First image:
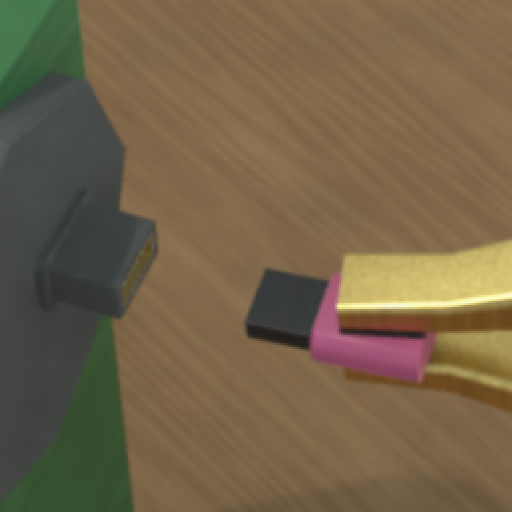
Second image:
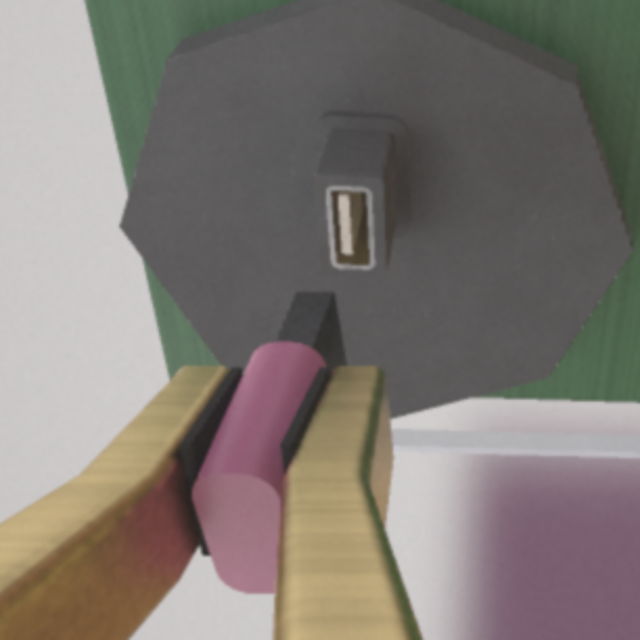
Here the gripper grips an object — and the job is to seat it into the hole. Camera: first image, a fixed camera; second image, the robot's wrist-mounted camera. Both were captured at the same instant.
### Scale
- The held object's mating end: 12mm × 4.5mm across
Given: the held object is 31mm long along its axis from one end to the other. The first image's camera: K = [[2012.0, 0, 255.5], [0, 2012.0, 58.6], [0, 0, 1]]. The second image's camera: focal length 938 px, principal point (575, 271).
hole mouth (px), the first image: (137, 269)
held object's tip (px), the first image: (256, 302)
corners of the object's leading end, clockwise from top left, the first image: (265, 266), (267, 282), (246, 337), (244, 322)
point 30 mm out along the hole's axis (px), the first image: (299, 314)
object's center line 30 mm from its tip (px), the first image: (425, 337)
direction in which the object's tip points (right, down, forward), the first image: [-0.95, -0.16, 0.27]
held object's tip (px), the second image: (323, 331)
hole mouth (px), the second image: (351, 228)
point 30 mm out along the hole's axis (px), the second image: (312, 377)
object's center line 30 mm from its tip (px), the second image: (249, 529)
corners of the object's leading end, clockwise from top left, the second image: (295, 290), (335, 290), (348, 371), (311, 371)
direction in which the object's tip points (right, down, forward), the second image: [0.00, -0.55, 0.84]
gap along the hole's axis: 22.1 mm
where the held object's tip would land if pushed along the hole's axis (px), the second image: (350, 228)
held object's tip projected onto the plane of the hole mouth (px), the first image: (137, 268)
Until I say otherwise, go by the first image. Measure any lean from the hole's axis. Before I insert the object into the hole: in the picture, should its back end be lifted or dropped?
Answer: Dropped
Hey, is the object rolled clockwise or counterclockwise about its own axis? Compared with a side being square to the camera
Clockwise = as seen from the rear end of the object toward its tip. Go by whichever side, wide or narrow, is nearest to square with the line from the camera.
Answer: clockwise
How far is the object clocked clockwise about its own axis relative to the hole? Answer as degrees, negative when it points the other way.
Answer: -5
